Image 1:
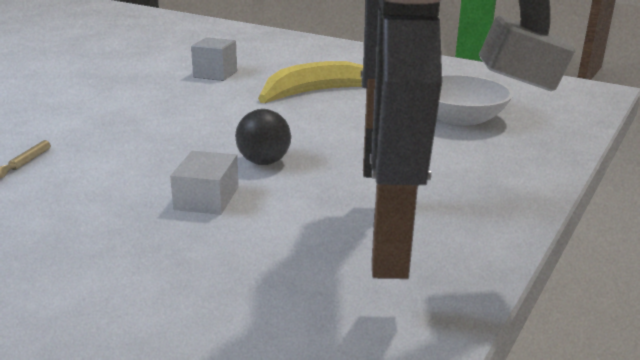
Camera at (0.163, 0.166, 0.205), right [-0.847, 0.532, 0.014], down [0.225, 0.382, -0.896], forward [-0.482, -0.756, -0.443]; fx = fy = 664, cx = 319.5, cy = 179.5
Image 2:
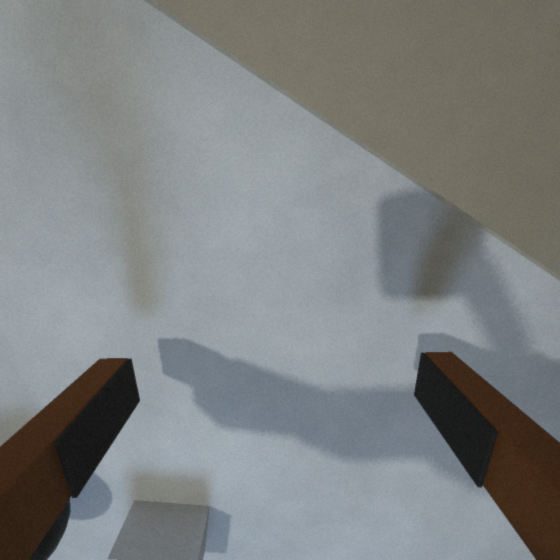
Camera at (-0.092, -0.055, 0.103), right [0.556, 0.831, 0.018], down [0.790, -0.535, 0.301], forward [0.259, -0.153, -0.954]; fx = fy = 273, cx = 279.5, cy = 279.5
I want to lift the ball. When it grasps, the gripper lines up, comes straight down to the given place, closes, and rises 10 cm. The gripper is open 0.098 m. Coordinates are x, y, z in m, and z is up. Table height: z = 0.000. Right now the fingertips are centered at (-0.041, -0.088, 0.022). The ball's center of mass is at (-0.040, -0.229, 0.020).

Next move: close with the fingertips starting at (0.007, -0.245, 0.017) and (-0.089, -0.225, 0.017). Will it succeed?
Yes
